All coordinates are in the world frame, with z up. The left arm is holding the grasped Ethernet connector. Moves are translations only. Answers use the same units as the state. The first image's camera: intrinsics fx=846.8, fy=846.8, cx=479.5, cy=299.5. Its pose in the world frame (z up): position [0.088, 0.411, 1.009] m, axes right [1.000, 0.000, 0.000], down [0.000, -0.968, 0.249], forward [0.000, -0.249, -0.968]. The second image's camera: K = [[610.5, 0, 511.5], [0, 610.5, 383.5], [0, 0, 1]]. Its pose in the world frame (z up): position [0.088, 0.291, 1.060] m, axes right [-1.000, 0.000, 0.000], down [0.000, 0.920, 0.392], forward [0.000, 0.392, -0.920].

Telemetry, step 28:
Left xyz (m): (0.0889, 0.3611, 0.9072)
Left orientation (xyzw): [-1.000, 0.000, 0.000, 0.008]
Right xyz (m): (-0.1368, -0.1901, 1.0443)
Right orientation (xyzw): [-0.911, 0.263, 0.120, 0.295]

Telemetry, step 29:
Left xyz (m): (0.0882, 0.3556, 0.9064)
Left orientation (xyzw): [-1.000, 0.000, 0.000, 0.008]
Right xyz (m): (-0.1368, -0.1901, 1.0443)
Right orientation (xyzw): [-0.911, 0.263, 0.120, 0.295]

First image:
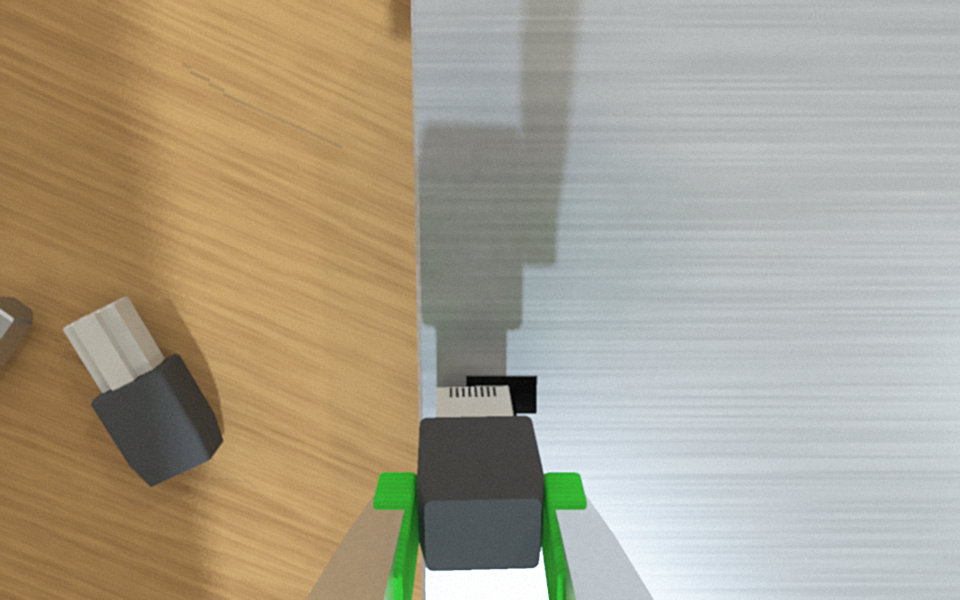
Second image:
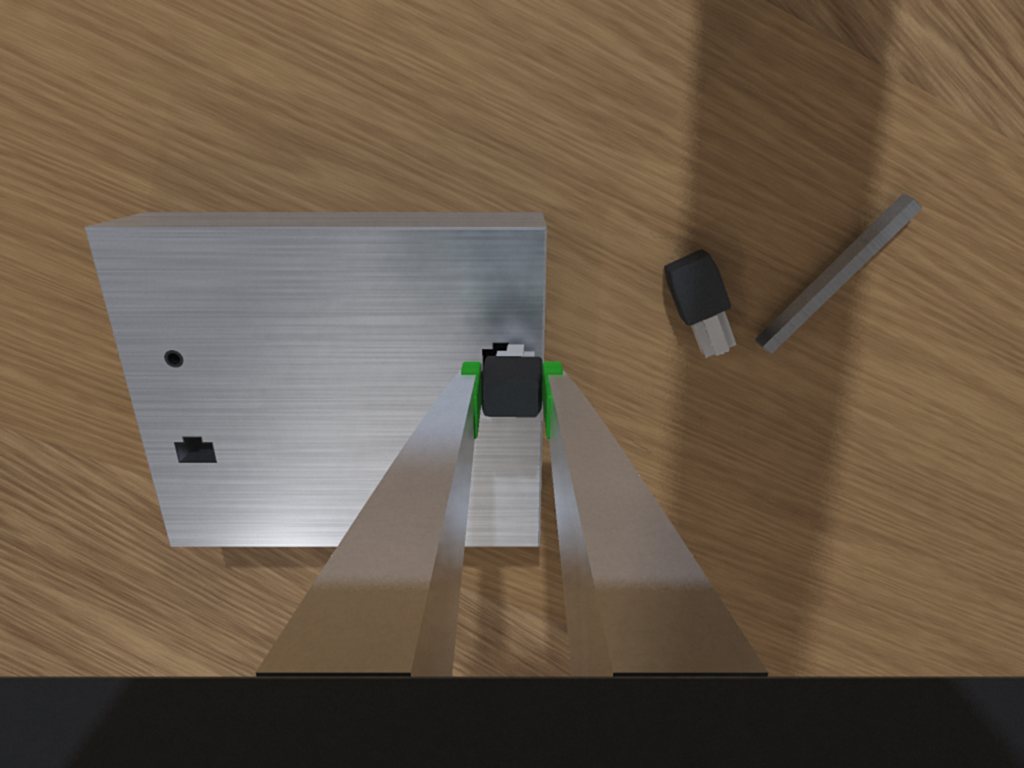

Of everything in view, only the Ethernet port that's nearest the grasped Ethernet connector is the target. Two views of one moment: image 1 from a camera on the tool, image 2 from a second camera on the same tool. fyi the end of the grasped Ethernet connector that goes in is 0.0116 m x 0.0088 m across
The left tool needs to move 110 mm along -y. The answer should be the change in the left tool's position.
(0.0000, -0.1100, 0.0000)
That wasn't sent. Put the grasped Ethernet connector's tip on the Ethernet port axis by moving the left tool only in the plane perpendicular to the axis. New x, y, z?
(0.0931, 0.3561, 0.9064)
